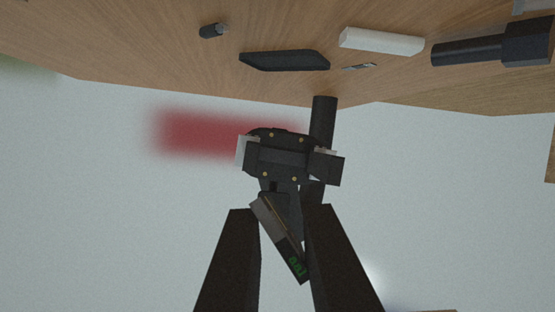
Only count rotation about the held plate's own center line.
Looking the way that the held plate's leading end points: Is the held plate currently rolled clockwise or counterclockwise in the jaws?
counterclockwise
